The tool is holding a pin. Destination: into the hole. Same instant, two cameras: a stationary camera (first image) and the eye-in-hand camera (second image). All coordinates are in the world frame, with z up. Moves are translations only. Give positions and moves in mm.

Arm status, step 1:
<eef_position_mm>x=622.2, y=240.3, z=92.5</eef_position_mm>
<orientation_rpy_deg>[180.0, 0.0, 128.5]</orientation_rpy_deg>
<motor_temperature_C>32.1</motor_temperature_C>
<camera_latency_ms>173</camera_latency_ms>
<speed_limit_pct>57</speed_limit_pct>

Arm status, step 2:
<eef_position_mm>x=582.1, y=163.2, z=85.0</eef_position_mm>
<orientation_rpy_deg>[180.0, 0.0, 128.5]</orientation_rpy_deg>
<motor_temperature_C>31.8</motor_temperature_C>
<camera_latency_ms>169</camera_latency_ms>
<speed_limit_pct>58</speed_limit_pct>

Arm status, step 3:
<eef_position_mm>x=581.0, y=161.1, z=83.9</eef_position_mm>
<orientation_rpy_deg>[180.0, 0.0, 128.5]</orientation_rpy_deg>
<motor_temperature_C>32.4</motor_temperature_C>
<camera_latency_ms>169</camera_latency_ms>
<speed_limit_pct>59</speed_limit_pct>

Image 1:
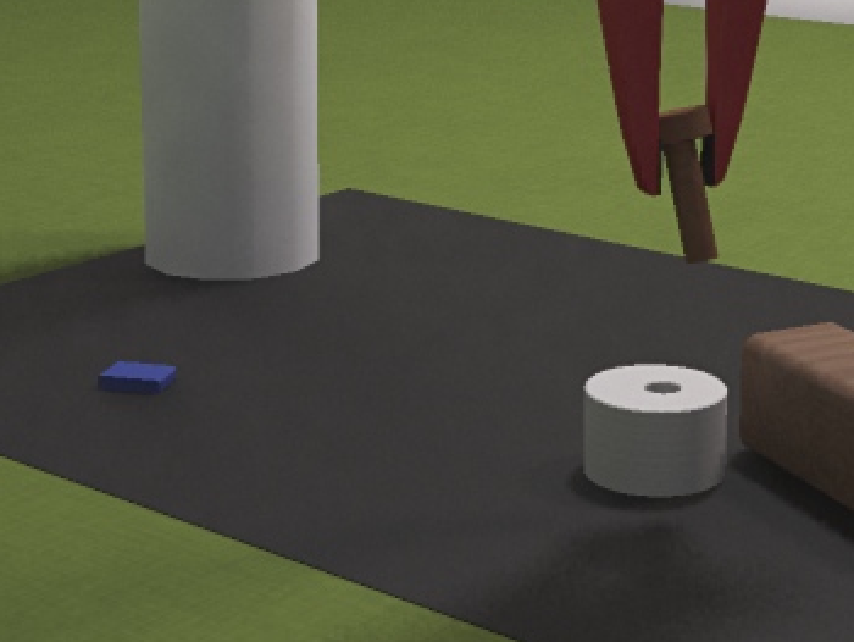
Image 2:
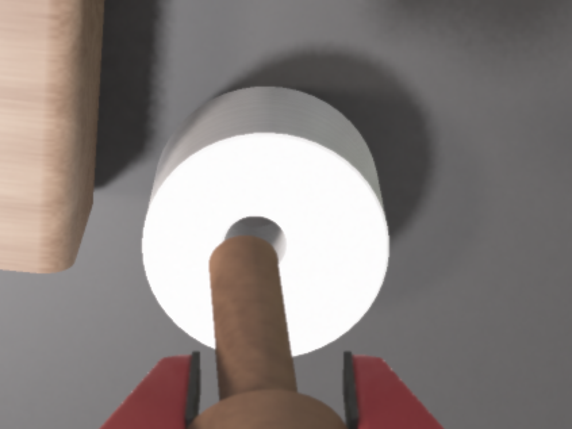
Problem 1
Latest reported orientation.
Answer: [180.0, 0.0, 128.5]
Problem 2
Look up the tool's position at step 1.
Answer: x=622.2, y=240.3, z=92.5
